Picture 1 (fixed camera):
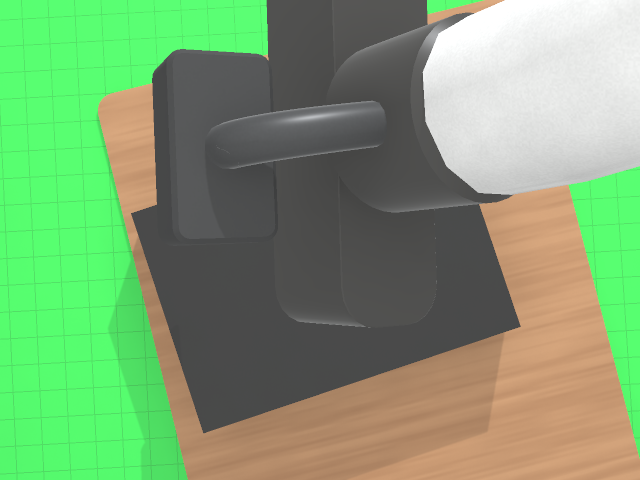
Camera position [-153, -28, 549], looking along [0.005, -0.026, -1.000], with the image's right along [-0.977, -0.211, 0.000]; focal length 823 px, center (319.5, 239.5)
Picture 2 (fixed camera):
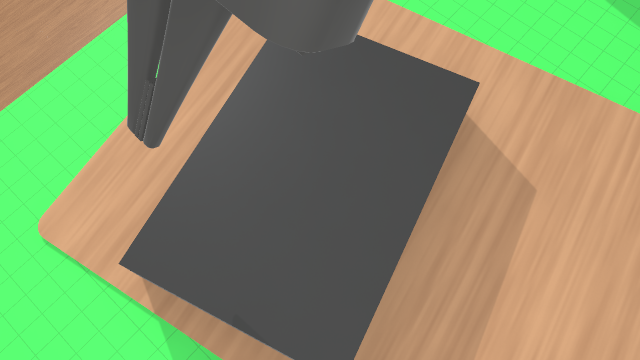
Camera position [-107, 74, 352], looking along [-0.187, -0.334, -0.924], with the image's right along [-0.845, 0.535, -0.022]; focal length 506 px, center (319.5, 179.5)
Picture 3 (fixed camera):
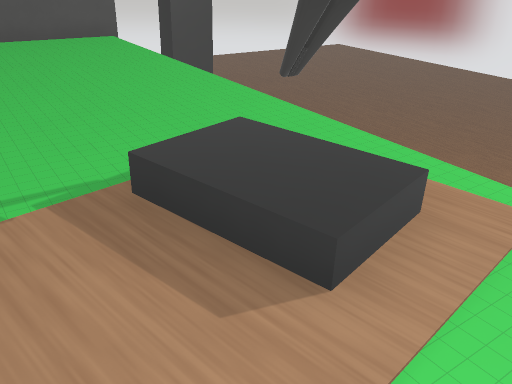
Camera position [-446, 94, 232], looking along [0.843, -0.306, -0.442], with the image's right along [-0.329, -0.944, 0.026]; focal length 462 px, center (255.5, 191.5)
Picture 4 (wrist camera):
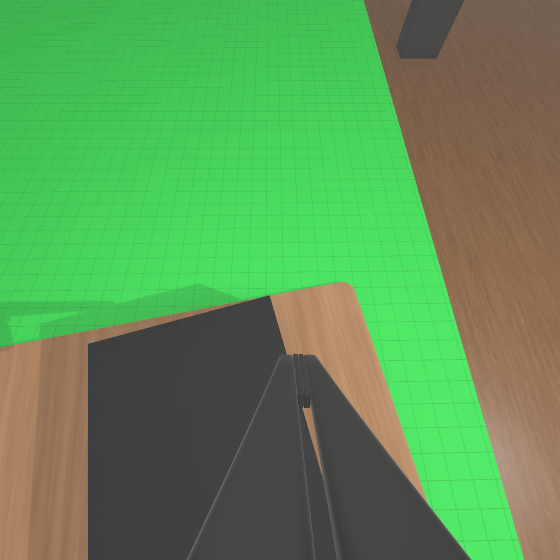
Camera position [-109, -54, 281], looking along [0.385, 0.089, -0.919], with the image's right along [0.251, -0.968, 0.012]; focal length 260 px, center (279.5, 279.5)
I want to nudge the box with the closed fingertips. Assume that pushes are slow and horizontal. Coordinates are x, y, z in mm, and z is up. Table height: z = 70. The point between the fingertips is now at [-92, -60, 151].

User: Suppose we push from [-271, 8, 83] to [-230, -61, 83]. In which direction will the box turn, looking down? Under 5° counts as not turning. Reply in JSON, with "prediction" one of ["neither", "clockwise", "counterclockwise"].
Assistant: {"prediction": "counterclockwise"}
